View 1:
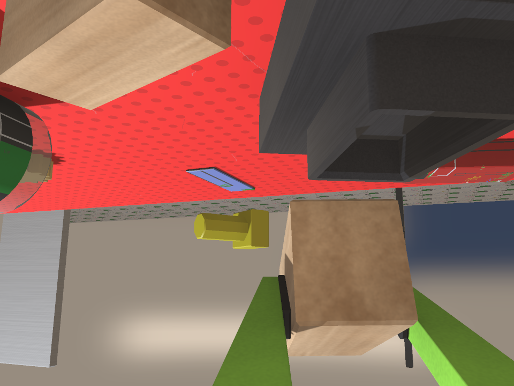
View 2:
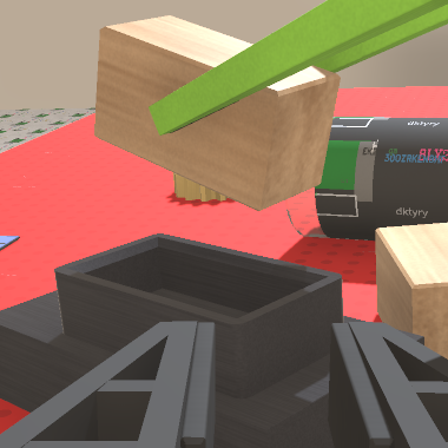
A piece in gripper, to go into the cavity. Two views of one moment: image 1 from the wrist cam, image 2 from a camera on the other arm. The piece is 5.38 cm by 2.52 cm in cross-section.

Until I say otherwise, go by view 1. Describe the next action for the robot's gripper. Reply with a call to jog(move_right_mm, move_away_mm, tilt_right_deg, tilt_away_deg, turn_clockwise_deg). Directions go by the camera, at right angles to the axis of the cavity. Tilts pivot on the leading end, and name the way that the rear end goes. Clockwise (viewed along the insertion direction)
jog(19.8, -4.3, -4, 15, 6)
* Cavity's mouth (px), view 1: [395, 155]
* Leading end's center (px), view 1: [327, 238]
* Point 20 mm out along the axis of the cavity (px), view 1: [399, 227]
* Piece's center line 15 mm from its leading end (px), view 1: [331, 290]
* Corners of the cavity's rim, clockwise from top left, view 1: [323, 177], [387, 118], [504, 123], [400, 179]
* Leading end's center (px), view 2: [205, 162]
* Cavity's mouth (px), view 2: [192, 272]
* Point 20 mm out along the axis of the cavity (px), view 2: [184, 191]
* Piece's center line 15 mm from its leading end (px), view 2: [212, 105]
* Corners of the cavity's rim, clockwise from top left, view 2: [77, 267], [157, 239], [316, 277], [236, 313]
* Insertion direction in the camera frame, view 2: [0.07, 0.94, 0.35]
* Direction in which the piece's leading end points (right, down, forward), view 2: [-0.13, 0.86, 0.50]
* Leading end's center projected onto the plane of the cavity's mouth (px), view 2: [212, 246]
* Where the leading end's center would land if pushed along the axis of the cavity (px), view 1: [325, 163]

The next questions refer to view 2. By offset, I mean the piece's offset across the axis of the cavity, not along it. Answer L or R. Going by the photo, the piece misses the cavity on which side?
R

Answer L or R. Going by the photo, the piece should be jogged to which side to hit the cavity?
L

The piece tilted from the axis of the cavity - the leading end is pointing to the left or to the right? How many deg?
Left, 11°

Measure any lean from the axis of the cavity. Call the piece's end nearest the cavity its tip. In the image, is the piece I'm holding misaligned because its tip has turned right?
No

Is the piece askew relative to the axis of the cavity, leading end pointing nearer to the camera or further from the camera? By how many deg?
Further, 11°

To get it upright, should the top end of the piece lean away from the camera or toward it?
away
